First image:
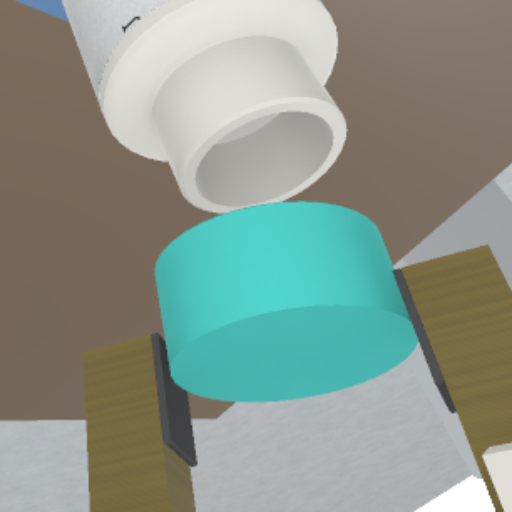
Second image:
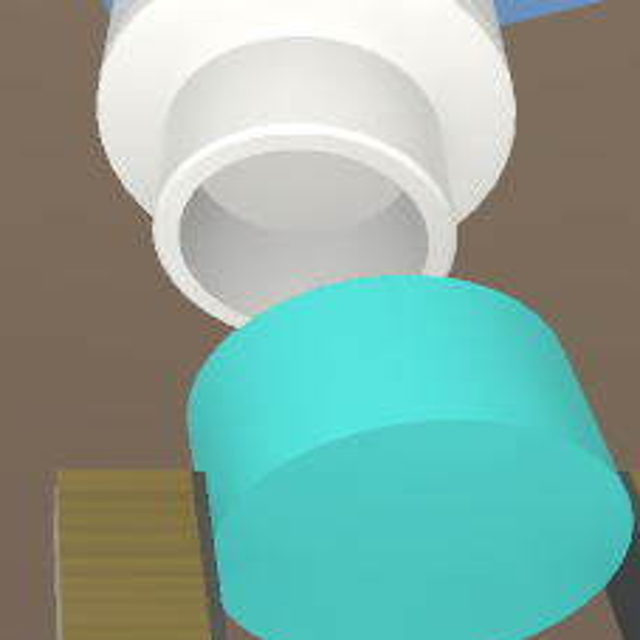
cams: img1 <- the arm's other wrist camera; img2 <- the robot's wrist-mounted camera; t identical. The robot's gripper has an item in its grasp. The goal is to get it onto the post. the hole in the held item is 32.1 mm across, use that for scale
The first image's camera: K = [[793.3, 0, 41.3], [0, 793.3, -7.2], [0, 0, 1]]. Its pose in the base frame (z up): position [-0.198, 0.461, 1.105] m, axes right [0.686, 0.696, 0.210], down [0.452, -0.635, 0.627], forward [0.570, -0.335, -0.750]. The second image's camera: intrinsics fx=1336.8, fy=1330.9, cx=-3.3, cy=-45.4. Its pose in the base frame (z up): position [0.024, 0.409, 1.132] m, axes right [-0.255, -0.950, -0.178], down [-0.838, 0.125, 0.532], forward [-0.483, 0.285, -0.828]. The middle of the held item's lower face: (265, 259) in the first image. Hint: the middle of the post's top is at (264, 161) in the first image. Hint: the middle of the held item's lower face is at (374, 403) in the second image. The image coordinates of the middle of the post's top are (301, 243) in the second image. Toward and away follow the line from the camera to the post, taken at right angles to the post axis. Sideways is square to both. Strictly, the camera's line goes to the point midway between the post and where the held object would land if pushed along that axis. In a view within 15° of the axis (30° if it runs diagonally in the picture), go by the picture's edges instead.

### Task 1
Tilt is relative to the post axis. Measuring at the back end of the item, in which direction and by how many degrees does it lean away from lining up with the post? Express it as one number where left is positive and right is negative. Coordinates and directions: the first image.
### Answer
+10°
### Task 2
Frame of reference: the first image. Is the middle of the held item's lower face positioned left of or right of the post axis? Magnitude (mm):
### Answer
7.2 mm left
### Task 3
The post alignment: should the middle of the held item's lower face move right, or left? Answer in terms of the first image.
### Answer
Right
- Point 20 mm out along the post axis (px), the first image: (318, 261)
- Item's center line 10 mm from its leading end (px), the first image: (282, 322)
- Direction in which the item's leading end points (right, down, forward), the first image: [-0.05, -0.70, 0.71]
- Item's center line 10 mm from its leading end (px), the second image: (401, 497)
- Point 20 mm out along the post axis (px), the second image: (303, 395)
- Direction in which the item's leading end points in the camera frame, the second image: [0.00, -0.55, 0.84]
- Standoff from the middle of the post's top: 17.4 mm
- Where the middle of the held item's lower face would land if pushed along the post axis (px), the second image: (365, 270)
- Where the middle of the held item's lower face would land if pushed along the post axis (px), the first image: (223, 172)
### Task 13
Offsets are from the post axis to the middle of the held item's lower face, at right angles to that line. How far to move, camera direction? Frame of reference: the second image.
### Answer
3.9 mm toward the camera.
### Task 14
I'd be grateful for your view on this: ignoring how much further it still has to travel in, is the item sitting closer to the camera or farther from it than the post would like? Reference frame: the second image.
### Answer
farther
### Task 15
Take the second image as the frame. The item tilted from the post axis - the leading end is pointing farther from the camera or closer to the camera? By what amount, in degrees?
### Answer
2° closer
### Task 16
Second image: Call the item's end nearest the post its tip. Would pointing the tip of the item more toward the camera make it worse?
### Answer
Yes
